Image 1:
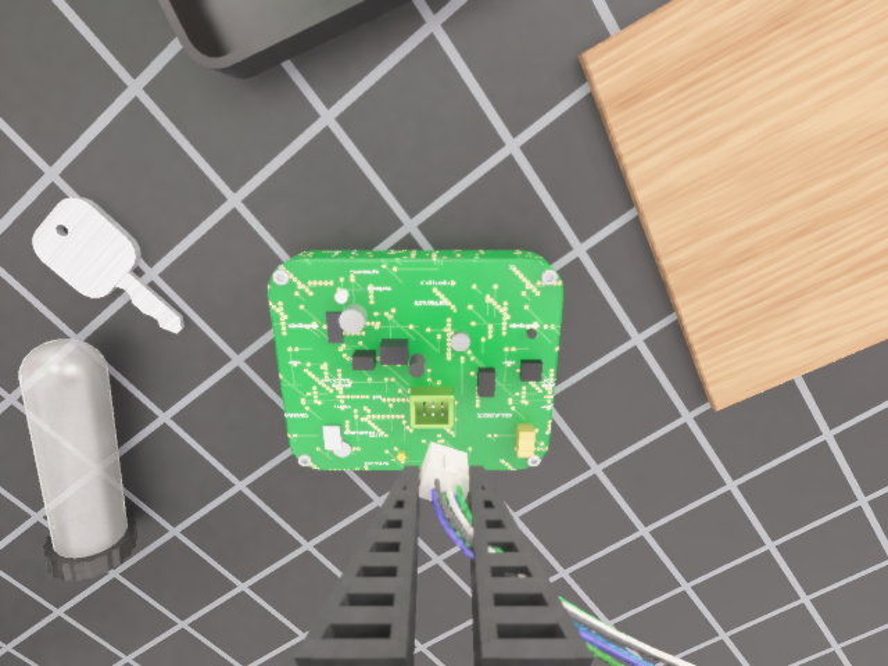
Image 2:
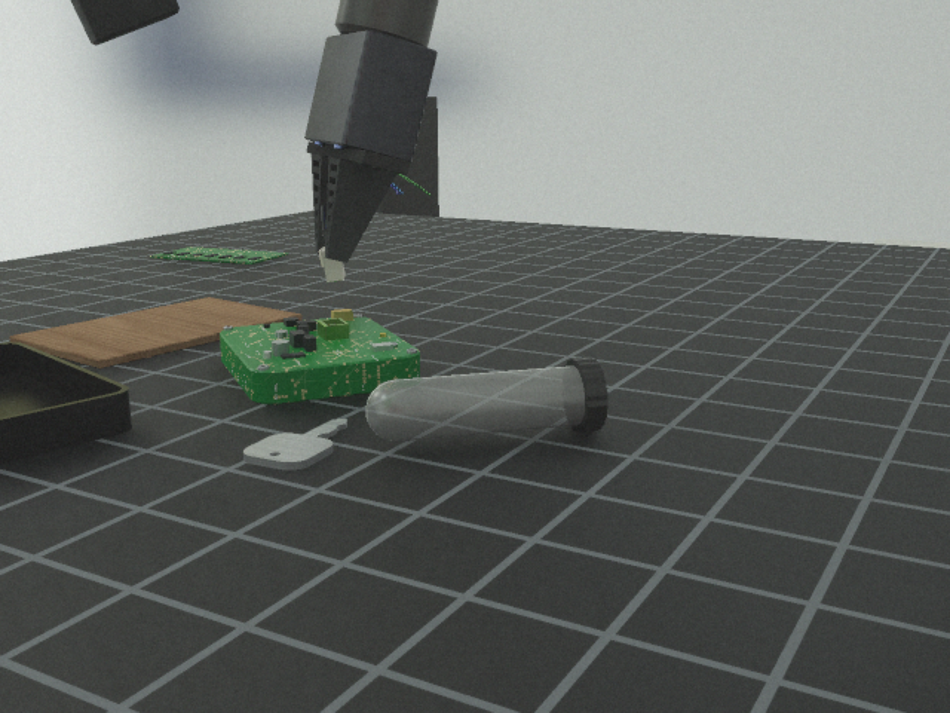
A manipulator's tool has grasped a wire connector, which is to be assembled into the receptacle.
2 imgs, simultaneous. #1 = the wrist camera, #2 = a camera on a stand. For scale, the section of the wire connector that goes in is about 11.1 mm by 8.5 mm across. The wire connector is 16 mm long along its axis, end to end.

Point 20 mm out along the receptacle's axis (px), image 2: (331, 281)
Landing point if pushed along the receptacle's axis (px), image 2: (338, 319)
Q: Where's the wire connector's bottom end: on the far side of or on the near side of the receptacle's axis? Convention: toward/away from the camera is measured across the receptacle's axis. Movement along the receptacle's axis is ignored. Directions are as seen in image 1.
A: Far side
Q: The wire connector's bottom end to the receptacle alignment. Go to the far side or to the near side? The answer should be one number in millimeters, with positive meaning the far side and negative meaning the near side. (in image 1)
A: -4
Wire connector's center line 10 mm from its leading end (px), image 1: (444, 477)
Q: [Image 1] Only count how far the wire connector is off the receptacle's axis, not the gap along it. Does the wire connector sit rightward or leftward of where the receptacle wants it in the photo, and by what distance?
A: Rightward, 4 mm
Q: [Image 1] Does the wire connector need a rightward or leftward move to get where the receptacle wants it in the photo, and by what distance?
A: Leftward, 4 mm
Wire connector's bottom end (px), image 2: (336, 278)
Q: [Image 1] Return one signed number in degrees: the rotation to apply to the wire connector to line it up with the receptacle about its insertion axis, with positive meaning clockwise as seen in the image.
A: -19
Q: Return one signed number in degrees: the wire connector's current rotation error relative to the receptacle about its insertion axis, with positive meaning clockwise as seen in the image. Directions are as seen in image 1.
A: 19
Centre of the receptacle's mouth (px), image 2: (333, 321)
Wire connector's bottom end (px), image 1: (444, 459)
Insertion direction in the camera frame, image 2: [0.01, 0.97, 0.25]
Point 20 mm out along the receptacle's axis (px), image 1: (429, 448)
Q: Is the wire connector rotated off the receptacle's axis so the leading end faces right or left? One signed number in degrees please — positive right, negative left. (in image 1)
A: 0
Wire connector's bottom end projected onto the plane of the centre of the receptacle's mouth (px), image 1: (444, 422)
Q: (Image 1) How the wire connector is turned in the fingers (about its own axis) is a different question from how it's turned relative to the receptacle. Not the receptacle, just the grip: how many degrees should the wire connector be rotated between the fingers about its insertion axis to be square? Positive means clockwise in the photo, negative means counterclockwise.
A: -19°
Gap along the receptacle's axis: 20 mm
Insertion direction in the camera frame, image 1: [0.00, -0.36, 0.93]
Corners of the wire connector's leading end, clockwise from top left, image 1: (430, 441), (466, 452), (456, 477), (421, 466)
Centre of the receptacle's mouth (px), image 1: (431, 412)
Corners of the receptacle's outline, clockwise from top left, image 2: (321, 320), (338, 318), (345, 323), (327, 325)
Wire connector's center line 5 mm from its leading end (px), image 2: (334, 269)
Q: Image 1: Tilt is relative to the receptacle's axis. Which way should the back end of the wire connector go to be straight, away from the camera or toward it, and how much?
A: Away from the camera, 9 degrees.
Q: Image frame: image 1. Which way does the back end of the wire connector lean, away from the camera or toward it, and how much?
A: Toward the camera, 9 degrees.
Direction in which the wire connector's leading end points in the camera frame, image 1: [0.00, -0.21, 0.98]
